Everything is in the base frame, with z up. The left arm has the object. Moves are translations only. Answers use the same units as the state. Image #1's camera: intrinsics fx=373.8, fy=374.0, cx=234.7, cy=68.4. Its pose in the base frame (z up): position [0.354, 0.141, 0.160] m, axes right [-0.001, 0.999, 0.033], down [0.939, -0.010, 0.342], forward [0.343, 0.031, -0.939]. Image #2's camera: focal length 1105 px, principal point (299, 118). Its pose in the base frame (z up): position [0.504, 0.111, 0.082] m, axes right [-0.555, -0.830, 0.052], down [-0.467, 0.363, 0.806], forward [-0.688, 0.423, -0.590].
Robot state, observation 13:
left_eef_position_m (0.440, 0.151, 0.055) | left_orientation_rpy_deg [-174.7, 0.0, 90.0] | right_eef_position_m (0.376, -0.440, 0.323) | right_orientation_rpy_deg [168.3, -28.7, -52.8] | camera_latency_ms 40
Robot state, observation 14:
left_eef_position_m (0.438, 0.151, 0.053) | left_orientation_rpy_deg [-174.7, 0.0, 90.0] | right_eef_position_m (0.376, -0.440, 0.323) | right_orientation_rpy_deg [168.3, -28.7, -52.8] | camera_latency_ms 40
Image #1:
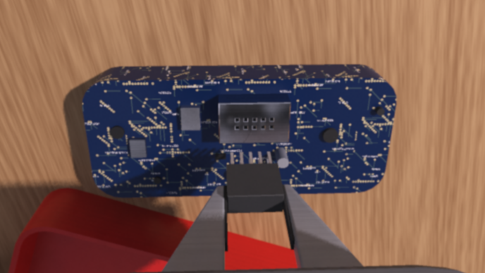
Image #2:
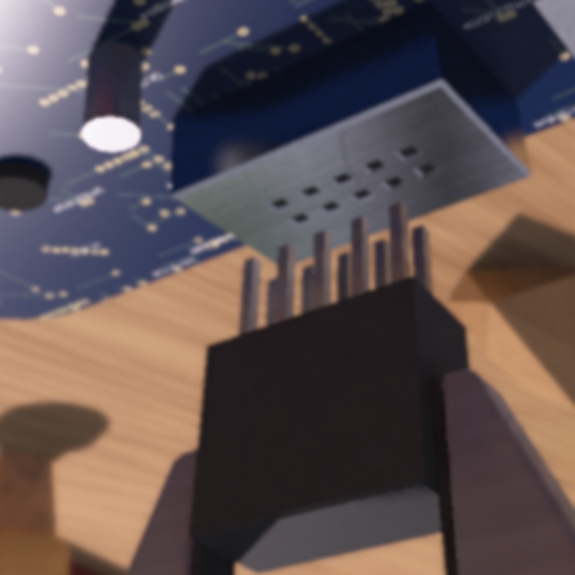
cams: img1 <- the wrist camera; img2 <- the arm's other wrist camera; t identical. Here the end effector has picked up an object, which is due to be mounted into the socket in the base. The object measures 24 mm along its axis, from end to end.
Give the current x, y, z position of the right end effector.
(0.376, -0.440, 0.323)

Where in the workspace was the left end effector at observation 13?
(0.440, 0.151, 0.055)
